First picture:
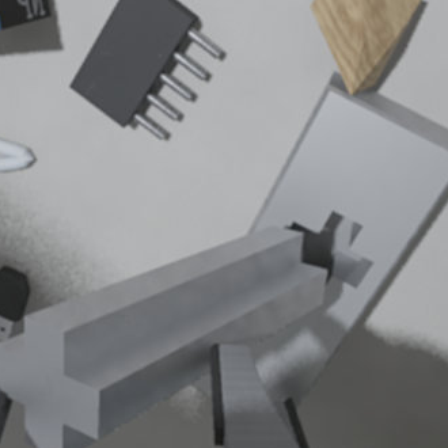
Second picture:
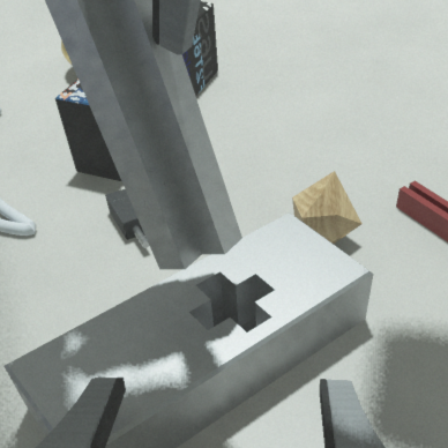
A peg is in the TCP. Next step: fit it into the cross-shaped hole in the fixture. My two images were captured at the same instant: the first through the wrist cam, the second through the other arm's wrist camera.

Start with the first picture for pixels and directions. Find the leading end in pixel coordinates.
(281, 275)
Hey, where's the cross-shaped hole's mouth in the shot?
(325, 255)
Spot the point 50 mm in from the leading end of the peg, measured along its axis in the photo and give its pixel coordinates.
(182, 323)
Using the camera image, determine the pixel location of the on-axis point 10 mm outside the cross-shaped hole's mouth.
(322, 268)
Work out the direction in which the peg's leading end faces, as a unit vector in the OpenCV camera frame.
[0.58, -0.26, 0.77]
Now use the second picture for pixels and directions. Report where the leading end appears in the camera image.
(198, 246)
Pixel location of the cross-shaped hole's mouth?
(232, 300)
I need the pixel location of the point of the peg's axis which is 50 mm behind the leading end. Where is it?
(134, 77)
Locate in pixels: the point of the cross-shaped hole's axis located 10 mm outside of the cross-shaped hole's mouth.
(231, 278)
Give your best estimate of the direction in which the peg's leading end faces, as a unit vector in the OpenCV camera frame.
[0.27, 0.80, 0.53]
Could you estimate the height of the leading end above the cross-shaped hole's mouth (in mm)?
18 mm
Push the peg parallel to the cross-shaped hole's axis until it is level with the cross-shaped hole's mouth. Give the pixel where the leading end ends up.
(203, 289)
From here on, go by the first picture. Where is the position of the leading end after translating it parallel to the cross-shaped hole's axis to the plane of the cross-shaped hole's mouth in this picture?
(289, 250)
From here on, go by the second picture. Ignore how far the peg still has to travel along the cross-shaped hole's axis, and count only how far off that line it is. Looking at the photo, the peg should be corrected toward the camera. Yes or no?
Yes
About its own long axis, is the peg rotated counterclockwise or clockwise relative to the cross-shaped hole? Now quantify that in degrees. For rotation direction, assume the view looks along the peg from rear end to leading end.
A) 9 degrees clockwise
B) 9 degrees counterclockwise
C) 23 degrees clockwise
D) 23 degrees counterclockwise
D
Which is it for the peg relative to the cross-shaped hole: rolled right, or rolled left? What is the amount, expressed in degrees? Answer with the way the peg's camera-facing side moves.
right, 23 degrees
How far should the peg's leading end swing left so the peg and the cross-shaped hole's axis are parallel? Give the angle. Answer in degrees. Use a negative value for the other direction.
13
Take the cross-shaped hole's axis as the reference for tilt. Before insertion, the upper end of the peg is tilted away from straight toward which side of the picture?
Left
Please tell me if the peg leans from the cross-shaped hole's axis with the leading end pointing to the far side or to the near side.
near side
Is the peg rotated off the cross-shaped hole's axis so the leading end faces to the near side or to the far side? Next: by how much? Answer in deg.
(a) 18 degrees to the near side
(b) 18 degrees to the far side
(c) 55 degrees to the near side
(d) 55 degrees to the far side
a
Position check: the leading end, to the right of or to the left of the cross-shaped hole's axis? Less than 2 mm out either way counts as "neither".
left
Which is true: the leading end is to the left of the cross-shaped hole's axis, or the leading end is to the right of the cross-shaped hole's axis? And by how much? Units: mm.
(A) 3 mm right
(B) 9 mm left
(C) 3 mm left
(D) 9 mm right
B
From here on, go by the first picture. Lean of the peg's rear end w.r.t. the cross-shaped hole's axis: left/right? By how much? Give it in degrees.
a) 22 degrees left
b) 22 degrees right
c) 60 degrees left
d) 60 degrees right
a
